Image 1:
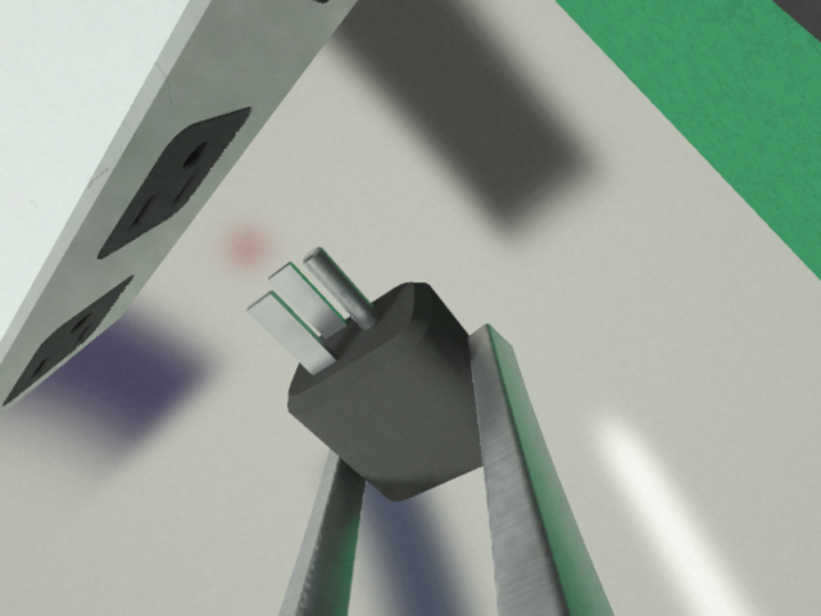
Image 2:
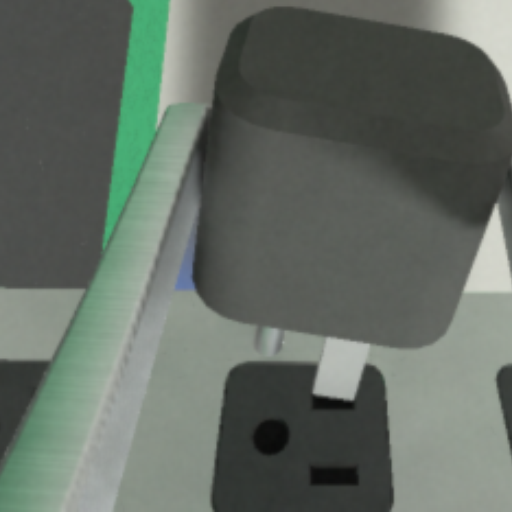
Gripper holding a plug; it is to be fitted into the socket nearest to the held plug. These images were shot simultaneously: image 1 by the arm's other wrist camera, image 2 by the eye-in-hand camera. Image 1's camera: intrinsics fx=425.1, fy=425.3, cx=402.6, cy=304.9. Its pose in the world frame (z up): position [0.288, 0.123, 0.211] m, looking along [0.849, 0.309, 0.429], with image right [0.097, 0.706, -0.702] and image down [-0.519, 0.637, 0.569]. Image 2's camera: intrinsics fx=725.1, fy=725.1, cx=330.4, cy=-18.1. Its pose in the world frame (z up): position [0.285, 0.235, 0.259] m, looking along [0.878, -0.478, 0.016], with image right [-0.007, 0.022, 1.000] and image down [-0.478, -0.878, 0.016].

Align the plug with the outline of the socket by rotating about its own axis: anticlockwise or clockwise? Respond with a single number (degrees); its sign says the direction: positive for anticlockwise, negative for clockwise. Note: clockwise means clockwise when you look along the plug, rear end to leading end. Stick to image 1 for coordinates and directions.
4

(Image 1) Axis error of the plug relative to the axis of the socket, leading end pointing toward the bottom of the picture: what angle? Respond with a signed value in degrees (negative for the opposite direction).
-7

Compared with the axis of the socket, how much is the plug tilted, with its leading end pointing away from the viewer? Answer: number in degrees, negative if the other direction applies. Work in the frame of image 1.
-6

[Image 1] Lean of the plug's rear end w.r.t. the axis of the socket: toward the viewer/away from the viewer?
away

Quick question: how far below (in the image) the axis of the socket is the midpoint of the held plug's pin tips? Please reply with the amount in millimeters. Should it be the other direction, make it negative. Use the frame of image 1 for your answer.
0.0
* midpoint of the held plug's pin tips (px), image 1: [287, 269]
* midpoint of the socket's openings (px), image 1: [180, 179]
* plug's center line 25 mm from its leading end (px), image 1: [369, 356]
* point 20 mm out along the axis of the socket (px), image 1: [272, 256]
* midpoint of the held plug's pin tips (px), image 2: [303, 350]
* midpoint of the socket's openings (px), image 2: [303, 435]
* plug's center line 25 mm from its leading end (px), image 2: [329, 239]
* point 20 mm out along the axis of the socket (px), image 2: [304, 364]
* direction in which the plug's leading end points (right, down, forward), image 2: [-0.17, 0.87, 0.46]
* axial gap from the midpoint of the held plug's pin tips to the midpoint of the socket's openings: 23.7 mm
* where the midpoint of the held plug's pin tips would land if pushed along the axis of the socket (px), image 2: [302, 436]
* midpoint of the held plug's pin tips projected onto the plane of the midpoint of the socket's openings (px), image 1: [180, 179]
